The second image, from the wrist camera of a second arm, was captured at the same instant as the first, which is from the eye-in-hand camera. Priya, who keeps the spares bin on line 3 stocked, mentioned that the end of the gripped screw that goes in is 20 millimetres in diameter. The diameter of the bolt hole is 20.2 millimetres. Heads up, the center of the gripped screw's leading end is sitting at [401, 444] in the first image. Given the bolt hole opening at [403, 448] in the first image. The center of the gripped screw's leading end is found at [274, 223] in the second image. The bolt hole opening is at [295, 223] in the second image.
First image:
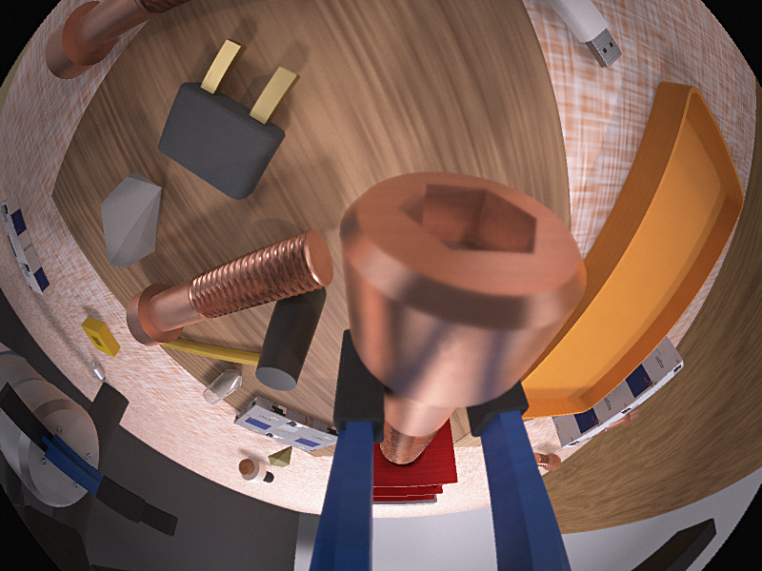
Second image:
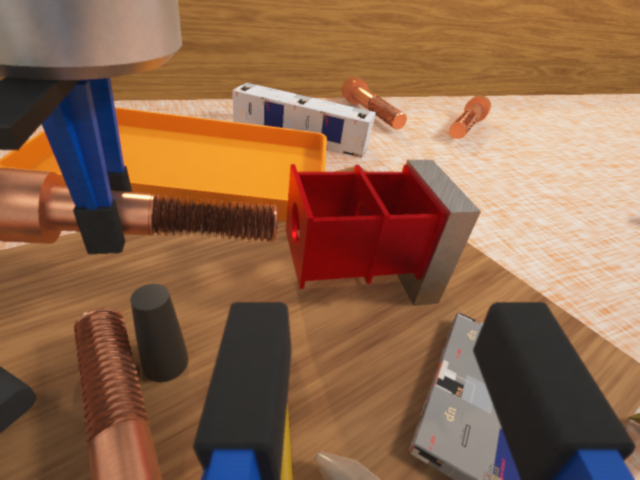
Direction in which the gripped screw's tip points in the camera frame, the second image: [0.95, 0.05, 0.31]
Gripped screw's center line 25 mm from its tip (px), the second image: [224, 219]
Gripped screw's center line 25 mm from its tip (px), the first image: [406, 432]
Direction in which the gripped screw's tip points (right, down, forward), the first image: [-0.01, 0.72, 0.69]
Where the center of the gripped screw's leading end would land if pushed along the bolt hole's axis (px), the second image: [296, 222]
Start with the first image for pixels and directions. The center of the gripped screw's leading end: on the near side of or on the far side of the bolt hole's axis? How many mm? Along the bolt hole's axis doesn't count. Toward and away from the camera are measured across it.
Near side, 2.3 mm
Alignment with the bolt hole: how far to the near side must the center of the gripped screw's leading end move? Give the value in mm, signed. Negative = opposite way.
-2.3
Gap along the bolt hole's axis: 11.4 mm
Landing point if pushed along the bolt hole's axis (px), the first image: [399, 451]
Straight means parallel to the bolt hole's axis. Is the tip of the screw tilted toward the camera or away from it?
away
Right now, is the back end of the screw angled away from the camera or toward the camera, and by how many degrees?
Toward the camera, 6 degrees
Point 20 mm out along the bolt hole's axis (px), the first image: [406, 435]
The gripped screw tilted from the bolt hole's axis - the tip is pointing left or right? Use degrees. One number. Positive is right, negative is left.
-2
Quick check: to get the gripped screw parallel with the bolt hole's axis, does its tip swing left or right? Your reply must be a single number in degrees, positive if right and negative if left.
+2
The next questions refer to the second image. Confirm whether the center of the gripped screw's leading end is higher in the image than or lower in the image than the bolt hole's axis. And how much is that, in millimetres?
Higher, 0.5 mm
